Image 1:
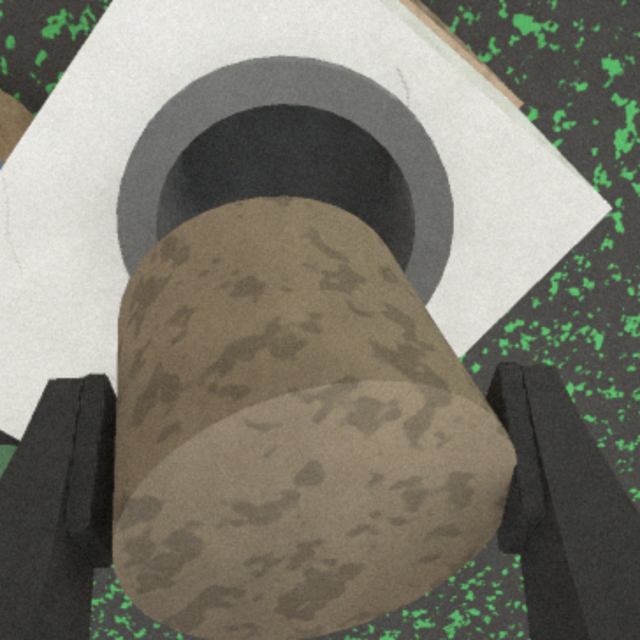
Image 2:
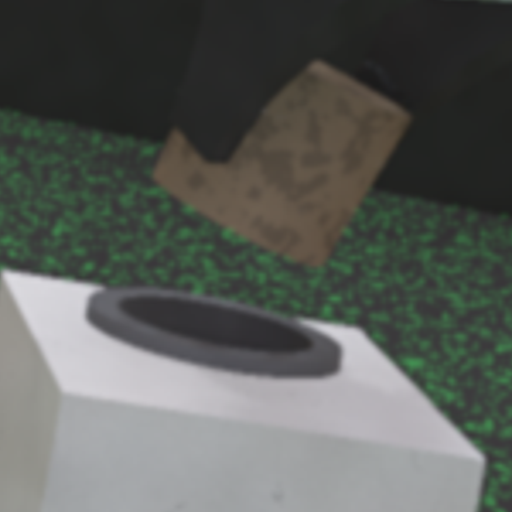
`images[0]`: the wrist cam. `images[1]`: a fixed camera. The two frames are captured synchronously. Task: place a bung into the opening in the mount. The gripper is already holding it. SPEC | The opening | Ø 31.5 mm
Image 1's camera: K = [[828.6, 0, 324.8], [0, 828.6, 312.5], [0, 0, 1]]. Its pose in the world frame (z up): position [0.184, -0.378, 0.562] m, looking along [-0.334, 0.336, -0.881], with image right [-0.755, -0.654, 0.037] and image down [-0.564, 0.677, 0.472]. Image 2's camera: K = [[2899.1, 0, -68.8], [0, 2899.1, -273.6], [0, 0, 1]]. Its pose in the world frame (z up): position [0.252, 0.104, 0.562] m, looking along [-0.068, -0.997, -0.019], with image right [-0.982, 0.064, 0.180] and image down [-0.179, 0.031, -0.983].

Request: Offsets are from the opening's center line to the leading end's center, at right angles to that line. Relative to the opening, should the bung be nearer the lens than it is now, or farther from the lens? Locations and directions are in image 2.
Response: Farther
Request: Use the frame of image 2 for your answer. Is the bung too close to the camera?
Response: Yes.
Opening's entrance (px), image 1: [286, 233]
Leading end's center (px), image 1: [263, 318]
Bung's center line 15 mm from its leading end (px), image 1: [293, 422]
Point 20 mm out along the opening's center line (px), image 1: [285, 310]
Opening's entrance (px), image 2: [215, 323]
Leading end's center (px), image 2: [237, 219]
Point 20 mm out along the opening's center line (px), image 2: [238, 199]
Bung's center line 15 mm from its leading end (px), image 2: [281, 134]
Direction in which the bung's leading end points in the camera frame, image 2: [-0.46, 0.89, 0.02]
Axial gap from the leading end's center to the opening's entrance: 17 mm
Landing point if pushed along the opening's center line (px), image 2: [217, 328]
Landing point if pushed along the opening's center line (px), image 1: [267, 250]
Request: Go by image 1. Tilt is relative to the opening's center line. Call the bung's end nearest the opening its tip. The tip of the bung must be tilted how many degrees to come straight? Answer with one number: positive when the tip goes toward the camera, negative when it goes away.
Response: -11°
